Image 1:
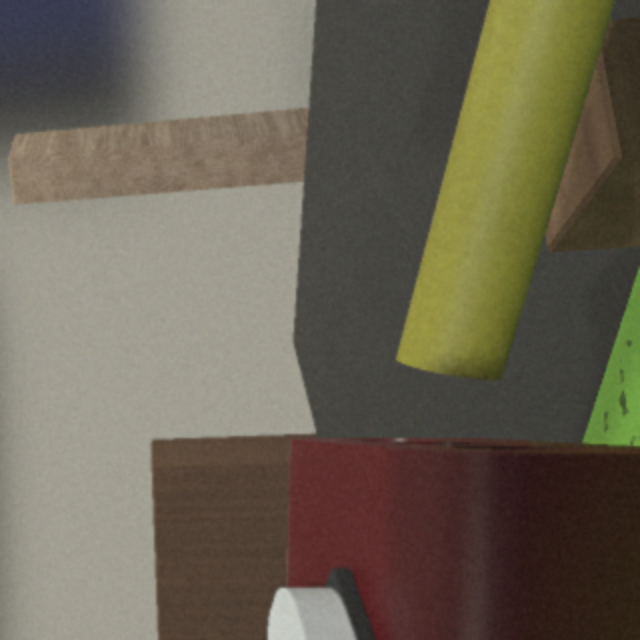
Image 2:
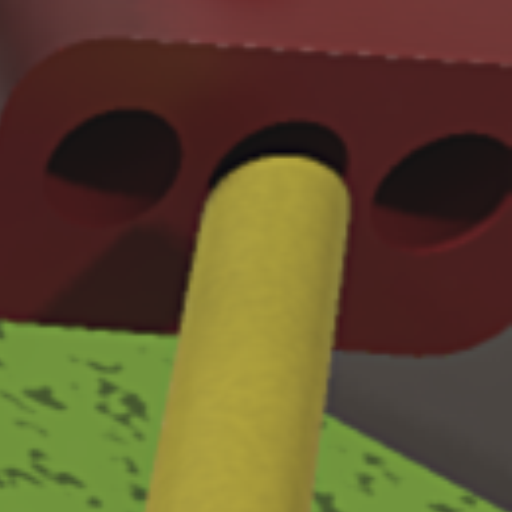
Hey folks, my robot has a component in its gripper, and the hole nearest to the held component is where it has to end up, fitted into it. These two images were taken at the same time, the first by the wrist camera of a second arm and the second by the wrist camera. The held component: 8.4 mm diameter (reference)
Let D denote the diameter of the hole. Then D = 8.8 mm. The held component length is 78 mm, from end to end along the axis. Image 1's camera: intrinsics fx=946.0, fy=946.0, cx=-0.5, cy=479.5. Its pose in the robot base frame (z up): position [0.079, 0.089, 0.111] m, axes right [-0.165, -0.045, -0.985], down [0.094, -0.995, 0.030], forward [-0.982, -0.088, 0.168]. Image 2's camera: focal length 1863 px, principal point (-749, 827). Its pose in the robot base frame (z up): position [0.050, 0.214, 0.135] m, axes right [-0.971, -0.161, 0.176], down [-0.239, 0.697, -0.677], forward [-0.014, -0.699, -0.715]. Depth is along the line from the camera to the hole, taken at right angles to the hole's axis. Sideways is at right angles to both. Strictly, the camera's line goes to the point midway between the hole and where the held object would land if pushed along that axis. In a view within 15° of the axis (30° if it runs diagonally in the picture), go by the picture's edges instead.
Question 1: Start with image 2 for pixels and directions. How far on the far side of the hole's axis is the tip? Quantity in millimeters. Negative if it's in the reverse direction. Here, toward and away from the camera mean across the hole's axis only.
-2.0
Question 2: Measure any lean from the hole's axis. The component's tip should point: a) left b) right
a
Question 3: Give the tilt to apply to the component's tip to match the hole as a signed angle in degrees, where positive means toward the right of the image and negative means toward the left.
-16°
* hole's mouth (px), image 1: (446, 443)
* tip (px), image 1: (448, 368)
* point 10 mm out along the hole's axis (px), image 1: (450, 328)
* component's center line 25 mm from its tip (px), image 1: (537, 50)
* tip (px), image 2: (274, 214)
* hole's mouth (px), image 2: (276, 181)
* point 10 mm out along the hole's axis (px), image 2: (311, 258)
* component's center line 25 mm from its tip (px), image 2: (234, 464)
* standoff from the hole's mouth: 6.5 mm
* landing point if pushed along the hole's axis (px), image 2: (253, 166)
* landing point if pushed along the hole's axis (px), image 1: (445, 444)
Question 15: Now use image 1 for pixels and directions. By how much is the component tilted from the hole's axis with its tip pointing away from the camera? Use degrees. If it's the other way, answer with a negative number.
+10
